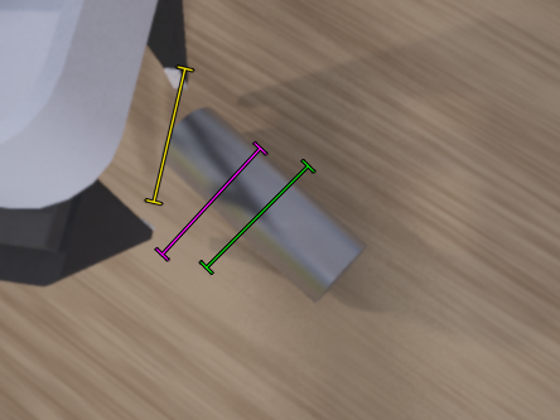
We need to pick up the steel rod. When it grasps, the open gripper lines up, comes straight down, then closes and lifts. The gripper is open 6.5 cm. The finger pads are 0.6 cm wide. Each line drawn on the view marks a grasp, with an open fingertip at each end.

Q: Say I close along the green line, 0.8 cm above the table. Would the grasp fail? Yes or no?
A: No
